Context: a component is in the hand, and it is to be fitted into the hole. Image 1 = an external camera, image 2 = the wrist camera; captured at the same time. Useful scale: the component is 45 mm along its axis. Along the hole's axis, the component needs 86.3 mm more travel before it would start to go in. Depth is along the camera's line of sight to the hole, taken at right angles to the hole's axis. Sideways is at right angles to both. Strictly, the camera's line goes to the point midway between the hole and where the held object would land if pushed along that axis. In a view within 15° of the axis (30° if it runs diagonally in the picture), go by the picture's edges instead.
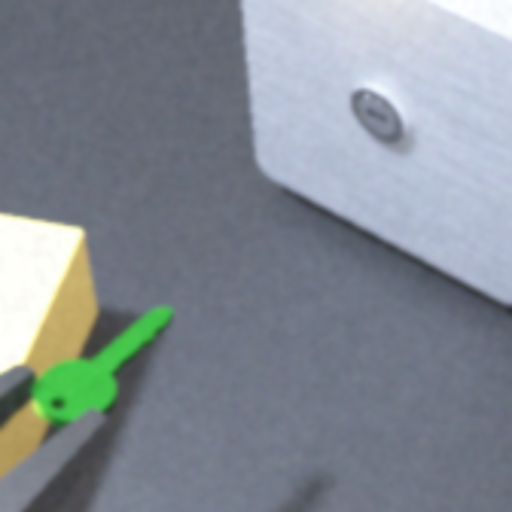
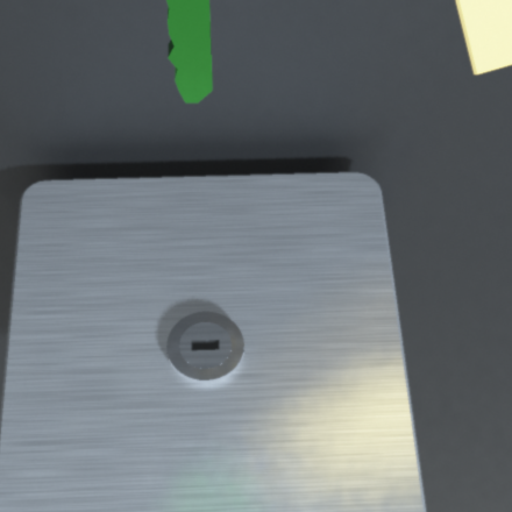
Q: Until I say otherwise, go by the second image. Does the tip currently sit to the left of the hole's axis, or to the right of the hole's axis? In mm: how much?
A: Right, 0.1 mm
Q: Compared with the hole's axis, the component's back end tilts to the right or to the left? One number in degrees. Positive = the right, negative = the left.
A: 0
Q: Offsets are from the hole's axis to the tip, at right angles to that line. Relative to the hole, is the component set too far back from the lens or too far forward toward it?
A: Too far forward toward the lens, 0.7 mm.
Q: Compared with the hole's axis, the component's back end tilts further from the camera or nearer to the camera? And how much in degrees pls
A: Nearer, 5 degrees
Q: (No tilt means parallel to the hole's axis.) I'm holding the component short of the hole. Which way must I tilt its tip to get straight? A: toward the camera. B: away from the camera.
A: A
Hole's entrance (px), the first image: [377, 115]
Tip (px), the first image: [170, 311]
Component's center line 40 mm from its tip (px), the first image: [61, 405]
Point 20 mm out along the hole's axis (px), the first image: [332, 158]
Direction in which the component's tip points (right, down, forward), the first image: [0.58, -0.55, 0.60]
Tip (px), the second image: [191, 96]
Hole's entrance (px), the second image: [205, 345]
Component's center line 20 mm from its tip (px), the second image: [185, 4]
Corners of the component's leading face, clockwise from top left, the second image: [185, 89], [198, 89], [198, 102], [185, 102]
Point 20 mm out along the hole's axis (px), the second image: [203, 303]
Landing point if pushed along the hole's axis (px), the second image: [205, 347]
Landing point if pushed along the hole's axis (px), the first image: [376, 113]
